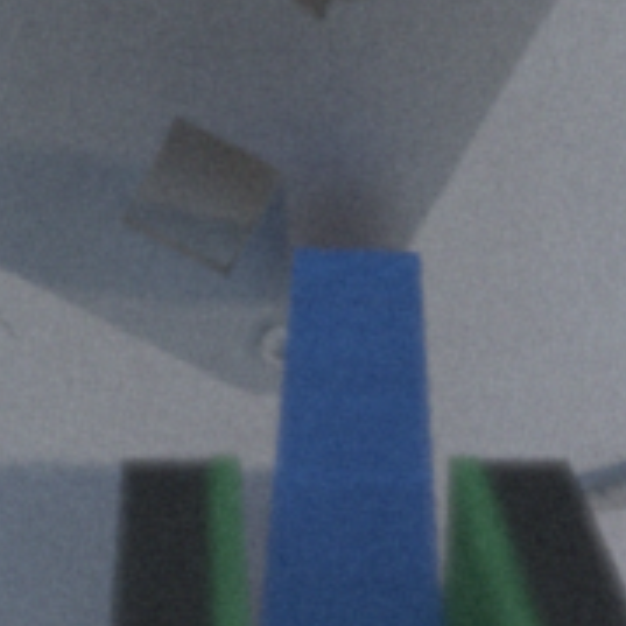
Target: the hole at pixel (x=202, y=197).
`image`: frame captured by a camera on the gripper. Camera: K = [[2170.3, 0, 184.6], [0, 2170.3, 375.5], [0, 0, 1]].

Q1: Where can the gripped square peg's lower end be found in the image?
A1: [355, 308]

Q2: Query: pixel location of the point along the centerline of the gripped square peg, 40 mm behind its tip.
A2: [351, 537]

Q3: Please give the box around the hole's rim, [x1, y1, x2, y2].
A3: [119, 115, 286, 277]

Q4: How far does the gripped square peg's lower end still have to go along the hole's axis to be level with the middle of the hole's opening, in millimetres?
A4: Hard to tell when looking along the axis: probably 6 to 26 mm. A look from the side would settle it.

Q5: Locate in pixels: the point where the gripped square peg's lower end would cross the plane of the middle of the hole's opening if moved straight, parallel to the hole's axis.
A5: [346, 273]

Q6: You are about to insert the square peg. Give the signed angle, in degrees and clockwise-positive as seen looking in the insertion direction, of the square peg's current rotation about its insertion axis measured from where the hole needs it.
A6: -28°

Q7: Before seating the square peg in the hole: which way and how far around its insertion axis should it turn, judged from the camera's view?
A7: clockwise 28°

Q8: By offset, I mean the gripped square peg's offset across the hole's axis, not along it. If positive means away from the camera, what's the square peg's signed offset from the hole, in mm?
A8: +8.6 mm

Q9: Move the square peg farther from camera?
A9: No

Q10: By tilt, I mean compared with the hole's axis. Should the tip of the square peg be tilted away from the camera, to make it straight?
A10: Yes

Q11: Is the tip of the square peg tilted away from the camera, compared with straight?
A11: No
